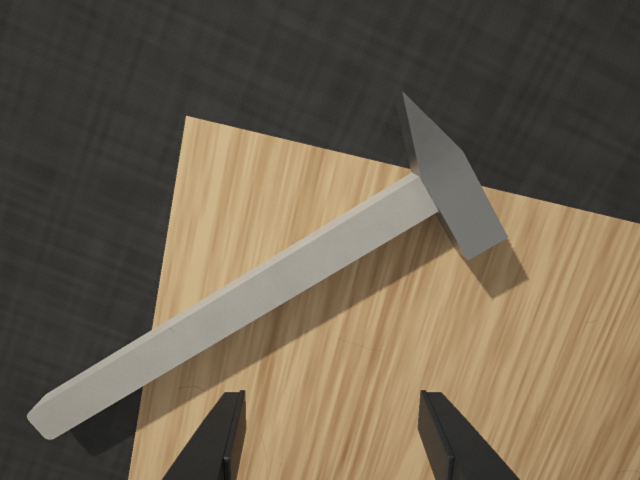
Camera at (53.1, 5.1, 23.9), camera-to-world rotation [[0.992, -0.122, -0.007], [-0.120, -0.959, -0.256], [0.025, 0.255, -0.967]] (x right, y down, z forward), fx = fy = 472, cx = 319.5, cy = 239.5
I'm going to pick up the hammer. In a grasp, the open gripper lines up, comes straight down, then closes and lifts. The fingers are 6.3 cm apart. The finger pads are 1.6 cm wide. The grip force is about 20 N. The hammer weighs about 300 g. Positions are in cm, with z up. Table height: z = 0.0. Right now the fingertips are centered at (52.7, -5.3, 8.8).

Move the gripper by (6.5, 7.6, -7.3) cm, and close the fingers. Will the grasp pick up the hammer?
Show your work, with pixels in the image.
Open fingertips: (376, 158) and (509, 160)
Their height above the table: 1.6 cm
Way in: clear.
The fingers overlap it by 0.6 cm from their tips.
Width at the pads: 3.0 cm
Once gripped, the pads press on it about 5° from head-on.
Weight: about 300 g
Center of mass: (411, 206), 2.6 cm horizontally from the middle of where it's gripped
The pads can hold that.
Answer: Yes

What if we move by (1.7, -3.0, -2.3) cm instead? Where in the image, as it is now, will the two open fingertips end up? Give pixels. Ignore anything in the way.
(304, 433) and (450, 432)

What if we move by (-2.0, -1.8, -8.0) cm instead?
(233, 352) and (350, 352)
